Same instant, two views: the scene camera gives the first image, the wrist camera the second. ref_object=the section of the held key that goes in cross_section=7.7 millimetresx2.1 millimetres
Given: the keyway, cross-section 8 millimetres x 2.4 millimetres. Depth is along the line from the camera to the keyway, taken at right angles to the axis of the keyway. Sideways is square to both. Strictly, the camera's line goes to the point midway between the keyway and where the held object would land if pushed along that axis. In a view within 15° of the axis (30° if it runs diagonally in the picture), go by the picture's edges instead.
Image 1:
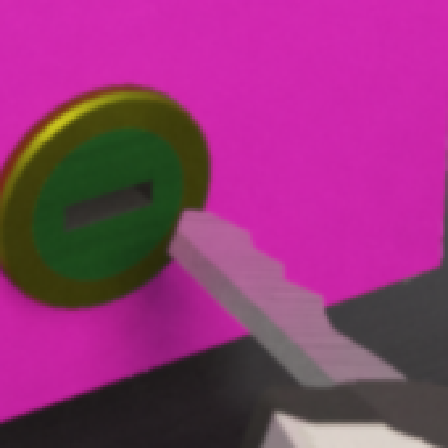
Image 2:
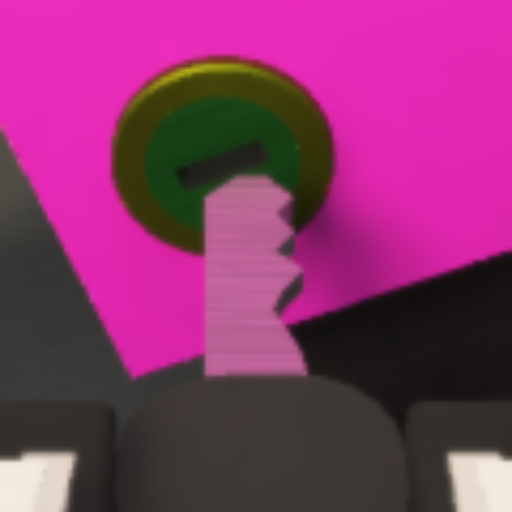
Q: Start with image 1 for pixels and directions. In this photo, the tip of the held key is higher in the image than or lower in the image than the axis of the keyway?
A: Higher
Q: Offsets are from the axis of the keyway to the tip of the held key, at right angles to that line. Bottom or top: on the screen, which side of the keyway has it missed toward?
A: top
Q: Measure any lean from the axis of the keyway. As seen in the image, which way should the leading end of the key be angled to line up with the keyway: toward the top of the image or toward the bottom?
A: bottom
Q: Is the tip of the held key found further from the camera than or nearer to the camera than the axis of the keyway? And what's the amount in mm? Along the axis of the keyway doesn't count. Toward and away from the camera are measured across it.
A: 1 mm further
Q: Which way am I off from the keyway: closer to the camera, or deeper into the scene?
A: Deeper into the scene.
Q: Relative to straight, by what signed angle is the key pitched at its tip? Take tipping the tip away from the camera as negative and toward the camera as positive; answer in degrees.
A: +2°
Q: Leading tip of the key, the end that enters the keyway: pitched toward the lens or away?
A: Toward the lens
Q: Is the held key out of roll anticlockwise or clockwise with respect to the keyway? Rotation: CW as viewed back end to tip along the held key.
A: Clockwise
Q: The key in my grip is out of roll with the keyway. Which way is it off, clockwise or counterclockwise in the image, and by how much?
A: Clockwise, by 22°.
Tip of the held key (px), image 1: (191, 223)
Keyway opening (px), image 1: (109, 205)
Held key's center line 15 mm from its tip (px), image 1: (297, 324)
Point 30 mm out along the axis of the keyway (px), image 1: (319, 395)
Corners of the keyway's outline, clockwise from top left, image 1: (63, 206), (152, 178), (152, 204), (64, 232)
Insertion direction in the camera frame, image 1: [-0.63, -0.48, 0.62]
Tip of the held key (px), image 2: (251, 186)
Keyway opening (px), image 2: (222, 165)
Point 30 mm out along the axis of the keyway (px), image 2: (217, 384)
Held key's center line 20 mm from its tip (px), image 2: (256, 343)
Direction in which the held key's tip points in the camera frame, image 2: [-0.03, -0.41, 0.91]
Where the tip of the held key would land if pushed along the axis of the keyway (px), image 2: (250, 141)
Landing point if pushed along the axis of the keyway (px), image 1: (143, 180)
